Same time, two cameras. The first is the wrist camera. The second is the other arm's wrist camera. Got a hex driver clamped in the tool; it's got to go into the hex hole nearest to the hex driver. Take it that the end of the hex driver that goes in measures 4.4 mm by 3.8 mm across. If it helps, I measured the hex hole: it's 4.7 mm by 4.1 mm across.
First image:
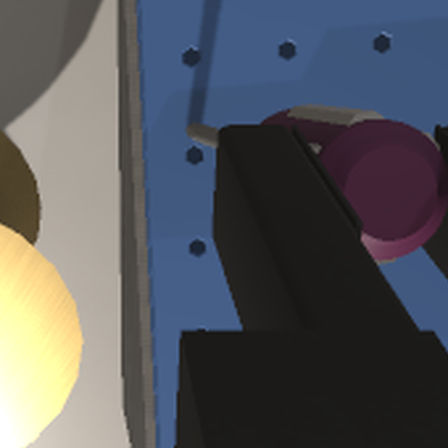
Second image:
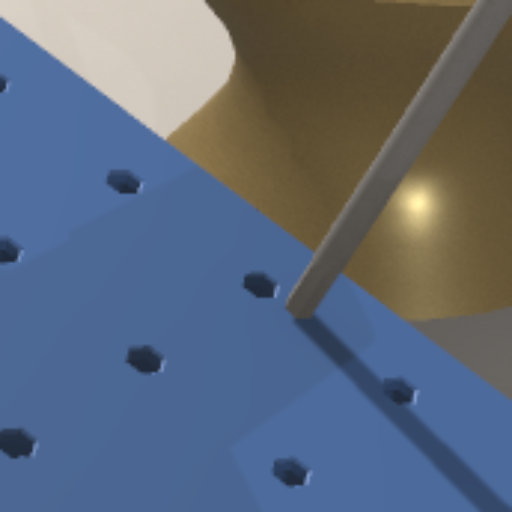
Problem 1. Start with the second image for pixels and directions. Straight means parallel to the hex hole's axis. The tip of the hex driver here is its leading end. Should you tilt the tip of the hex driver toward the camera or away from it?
toward
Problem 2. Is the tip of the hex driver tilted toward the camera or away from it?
away
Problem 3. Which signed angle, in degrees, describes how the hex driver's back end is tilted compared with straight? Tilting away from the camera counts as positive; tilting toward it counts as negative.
-4°
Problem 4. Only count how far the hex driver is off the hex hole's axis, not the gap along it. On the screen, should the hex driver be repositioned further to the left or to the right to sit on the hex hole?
It should be repositioned further to the left.
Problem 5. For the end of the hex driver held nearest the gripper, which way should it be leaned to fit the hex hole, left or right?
left
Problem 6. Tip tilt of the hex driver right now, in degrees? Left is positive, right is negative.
+9°
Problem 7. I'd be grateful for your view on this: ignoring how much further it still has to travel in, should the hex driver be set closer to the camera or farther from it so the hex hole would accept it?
farther
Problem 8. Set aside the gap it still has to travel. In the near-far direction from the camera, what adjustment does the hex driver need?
Move it farther from the camera.
